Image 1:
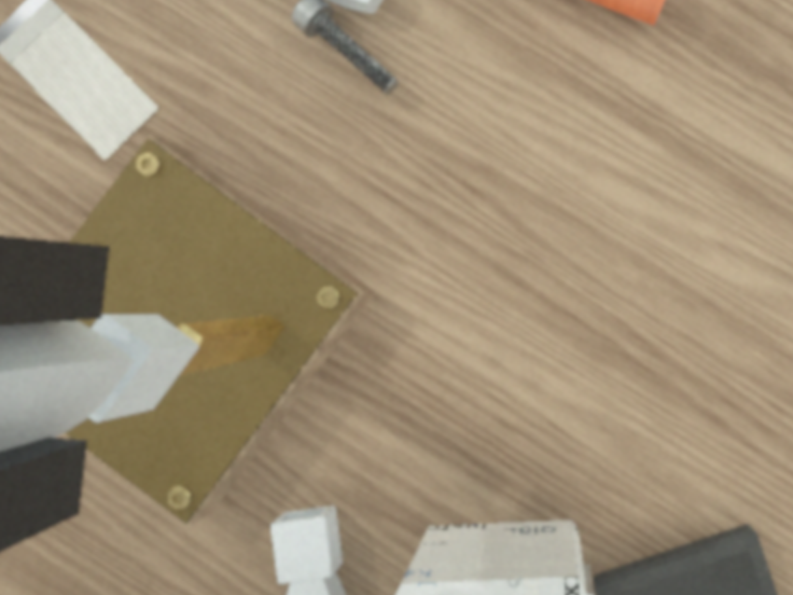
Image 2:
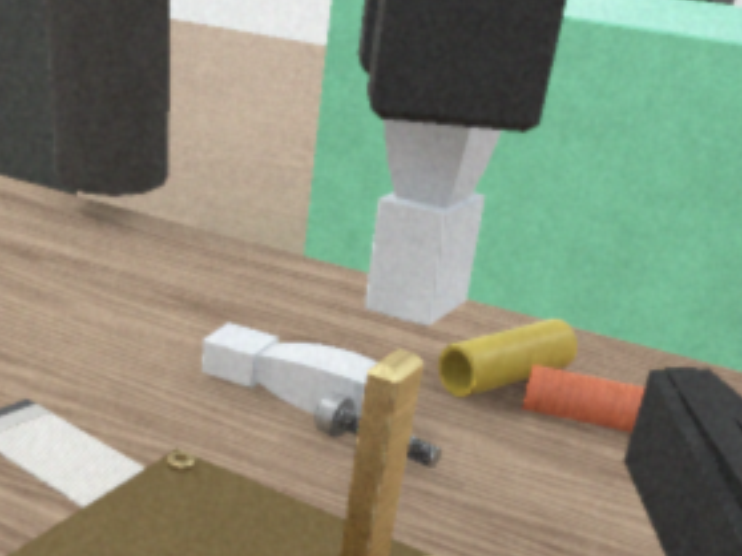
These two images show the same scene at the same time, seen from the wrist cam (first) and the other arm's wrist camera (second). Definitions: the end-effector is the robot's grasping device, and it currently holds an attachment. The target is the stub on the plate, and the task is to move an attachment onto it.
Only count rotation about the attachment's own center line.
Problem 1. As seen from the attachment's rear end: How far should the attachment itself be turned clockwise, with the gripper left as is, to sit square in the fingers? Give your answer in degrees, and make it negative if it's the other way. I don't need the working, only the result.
-30

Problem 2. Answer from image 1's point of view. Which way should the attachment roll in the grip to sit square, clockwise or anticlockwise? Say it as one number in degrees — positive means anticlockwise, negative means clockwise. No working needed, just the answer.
30

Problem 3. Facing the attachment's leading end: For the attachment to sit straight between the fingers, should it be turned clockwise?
yes

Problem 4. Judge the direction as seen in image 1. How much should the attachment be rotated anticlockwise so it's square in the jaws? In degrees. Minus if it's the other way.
30

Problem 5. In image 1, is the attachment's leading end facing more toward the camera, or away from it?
away
